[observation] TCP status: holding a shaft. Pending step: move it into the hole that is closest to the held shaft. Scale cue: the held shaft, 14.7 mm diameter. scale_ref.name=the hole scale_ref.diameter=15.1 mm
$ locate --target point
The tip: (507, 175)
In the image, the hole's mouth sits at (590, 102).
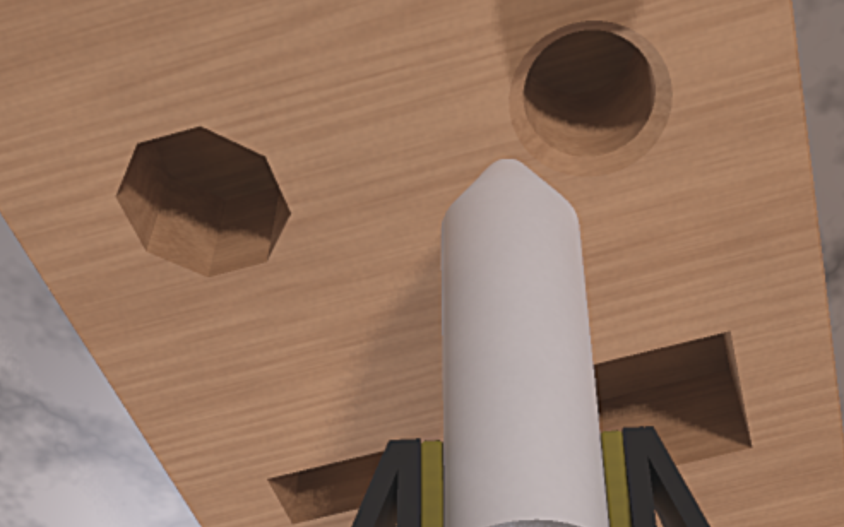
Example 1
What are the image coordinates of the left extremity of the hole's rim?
(524, 112)

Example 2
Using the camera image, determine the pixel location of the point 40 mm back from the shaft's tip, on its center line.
(523, 473)

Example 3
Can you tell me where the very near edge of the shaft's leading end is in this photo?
(503, 158)

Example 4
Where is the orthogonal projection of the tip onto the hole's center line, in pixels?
(597, 133)

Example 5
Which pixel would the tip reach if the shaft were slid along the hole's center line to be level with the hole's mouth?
(504, 143)

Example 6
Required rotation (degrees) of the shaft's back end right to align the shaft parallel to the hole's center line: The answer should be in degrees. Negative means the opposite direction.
+2

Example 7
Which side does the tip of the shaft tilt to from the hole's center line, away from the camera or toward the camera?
Toward

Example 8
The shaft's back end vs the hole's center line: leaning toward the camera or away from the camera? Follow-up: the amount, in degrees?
Away, 13°

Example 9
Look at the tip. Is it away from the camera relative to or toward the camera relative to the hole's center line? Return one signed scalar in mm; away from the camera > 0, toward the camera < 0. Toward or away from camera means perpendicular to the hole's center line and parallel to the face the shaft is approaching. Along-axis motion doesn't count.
+3.4
